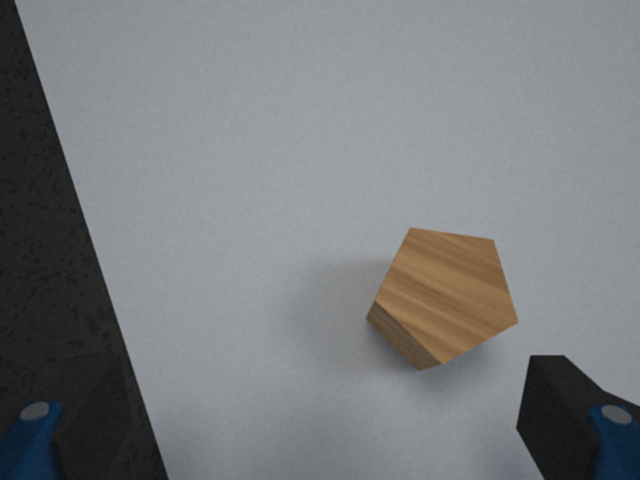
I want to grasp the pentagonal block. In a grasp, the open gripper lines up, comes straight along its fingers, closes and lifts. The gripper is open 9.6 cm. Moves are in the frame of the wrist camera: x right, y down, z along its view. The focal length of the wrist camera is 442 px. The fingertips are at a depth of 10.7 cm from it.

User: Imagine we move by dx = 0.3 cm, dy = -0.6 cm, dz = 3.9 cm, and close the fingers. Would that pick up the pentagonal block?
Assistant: No.

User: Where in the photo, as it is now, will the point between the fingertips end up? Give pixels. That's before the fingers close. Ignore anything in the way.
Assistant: [332, 333]

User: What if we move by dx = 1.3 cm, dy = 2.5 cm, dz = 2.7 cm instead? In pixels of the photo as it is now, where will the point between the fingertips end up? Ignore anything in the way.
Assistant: [366, 442]

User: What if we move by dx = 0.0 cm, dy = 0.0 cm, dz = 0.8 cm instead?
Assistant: [323, 382]
